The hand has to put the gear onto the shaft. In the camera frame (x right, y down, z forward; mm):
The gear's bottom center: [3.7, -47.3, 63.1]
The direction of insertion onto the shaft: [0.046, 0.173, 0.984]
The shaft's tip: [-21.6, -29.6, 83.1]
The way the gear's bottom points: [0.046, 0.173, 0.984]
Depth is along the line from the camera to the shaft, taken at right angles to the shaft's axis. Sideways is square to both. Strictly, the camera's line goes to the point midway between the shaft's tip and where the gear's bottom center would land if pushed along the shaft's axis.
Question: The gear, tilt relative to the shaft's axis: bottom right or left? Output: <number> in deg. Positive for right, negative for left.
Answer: 0
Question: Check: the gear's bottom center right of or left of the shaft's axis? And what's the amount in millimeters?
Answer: 28.8 mm right
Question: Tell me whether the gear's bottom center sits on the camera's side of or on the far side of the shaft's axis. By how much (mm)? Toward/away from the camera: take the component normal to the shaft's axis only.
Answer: 7.5 mm to the far side
